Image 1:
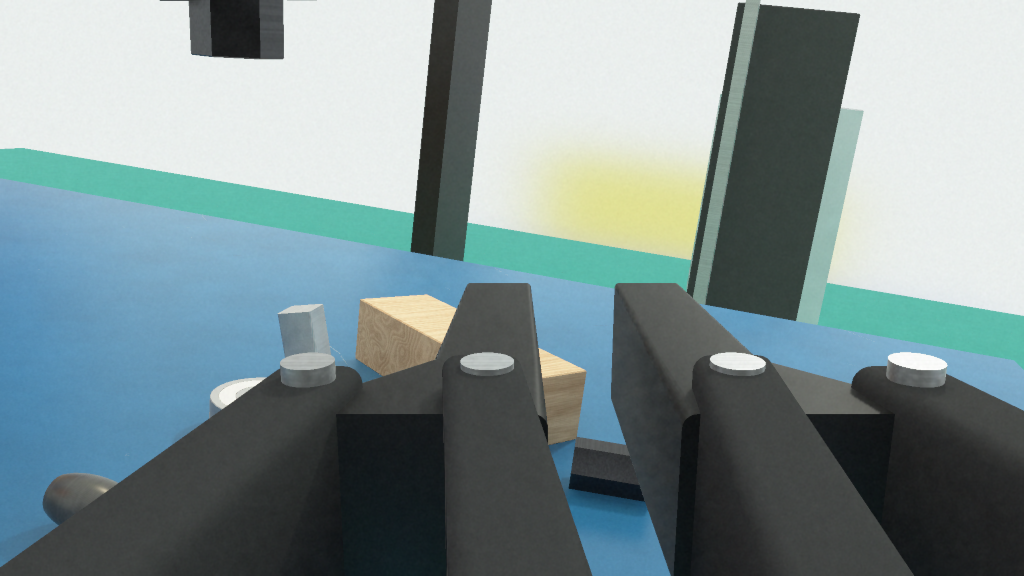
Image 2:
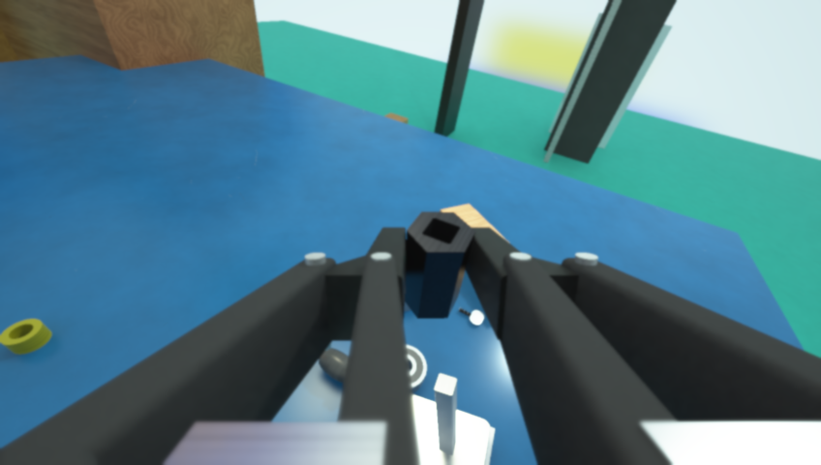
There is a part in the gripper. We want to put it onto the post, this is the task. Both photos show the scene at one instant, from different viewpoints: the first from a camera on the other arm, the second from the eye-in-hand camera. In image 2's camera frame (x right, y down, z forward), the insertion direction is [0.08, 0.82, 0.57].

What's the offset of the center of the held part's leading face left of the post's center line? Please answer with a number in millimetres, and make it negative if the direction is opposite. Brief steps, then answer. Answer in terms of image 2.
Leading end at [429, 297], post at [445, 384]
Gap along the axis ≈ 66.1 mm
Pushed straight on, it lands at [436, 389]
Its miss has a component of 9.8 px left
Scale that way ≈ 1.96 px/mm
Offset = 9.8 / 1.96 = 5.0 mm
Answer: 5.0
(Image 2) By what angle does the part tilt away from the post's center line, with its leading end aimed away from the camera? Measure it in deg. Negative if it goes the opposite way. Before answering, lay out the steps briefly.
If it were straight, the part would be seen about 44° from end-on
It's seen about 38° from end-on
Its tail end leans 44 - 38 = 6° closer to the camera, so its leading end points farther from the camera
Answer: 6
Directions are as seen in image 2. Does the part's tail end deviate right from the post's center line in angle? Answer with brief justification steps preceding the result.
Leading end at [429, 297]
30 mm back along its center line: [439, 241]
If it were straight, that would be at [425, 235]
The difference has a component of 13.5 px right
At about 3.0 px/mm, that's 13.5 / 3.0 = 4.5 mm
Its tail end leans asin(4.5 / 30) = 9° that way, so its leading end points left
Answer: yes
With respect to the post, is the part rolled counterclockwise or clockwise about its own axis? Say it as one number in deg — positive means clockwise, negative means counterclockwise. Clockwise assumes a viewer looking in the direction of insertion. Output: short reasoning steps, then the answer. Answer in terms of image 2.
Across its leading end, its midline runs from [407, 287] to [452, 307]
Matched to the post, that would run from [407, 289] to [453, 306]
So it's rolled about 5° clockwise
Answer: 5
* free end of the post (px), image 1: [300, 308]
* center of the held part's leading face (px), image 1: [238, 57]
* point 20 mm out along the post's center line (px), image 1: [288, 235]
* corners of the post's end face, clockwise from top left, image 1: [276, 314], [291, 305], [323, 303], [309, 311]
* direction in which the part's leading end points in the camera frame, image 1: [-0.06, 0.96, 0.28]
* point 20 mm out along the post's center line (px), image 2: [444, 361]
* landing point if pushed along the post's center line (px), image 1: [280, 313]
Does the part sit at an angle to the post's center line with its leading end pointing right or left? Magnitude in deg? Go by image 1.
left, 8°
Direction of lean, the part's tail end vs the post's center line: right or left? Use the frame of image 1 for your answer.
right
